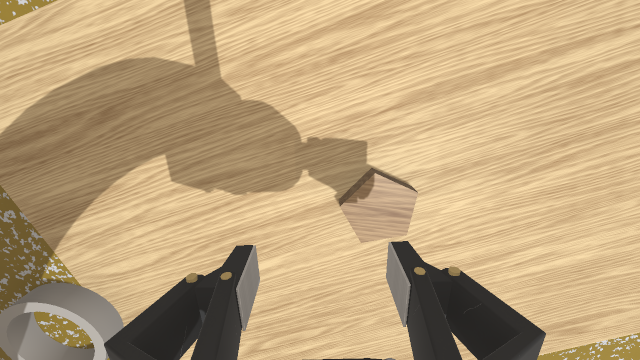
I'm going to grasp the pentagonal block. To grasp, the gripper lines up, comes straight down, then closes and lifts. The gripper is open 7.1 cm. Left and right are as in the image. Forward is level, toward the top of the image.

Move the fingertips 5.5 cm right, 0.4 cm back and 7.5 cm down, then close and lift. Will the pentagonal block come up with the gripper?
No.

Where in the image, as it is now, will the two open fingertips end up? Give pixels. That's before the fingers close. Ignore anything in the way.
[344, 209] and [430, 207]

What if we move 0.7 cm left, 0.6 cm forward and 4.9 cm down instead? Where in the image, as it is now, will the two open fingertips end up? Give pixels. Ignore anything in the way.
[261, 213] and [360, 210]

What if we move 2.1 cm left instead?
[219, 263] and [348, 260]

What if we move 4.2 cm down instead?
[271, 225] and [372, 222]

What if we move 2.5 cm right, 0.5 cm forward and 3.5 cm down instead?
[305, 223] and [412, 220]

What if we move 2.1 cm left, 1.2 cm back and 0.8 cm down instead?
[227, 271] and [346, 268]

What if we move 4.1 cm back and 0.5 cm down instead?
[266, 313] and [379, 310]

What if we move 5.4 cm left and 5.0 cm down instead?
[198, 219] and [295, 217]

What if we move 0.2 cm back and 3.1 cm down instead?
[268, 236] and [375, 233]
